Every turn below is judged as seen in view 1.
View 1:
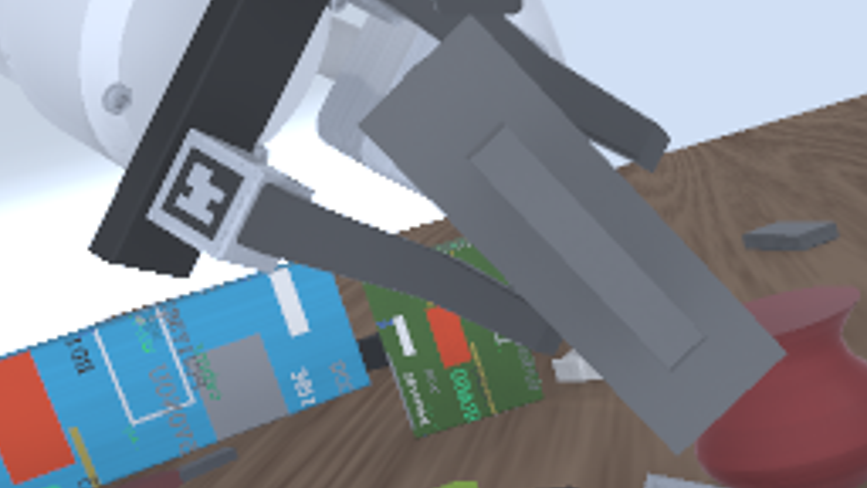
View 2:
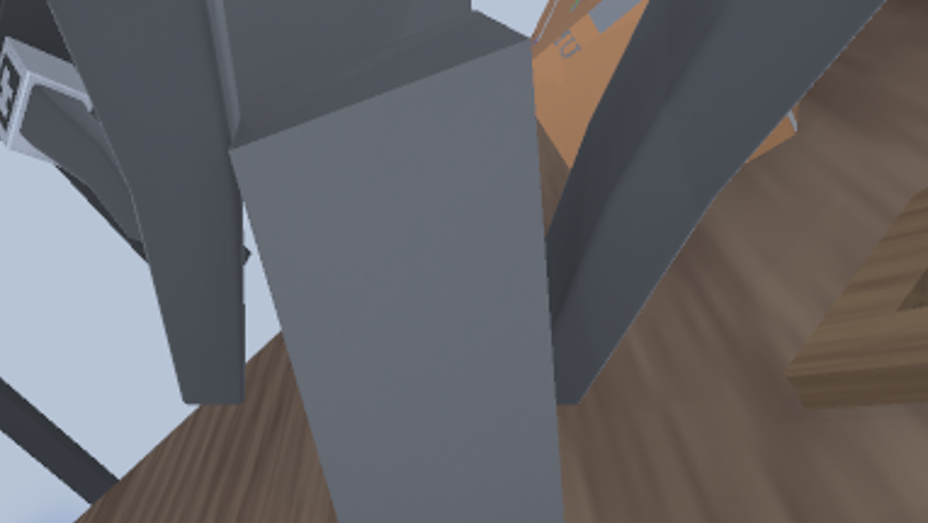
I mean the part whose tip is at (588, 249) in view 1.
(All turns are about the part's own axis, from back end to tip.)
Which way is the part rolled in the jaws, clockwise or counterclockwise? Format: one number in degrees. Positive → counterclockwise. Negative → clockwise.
-18
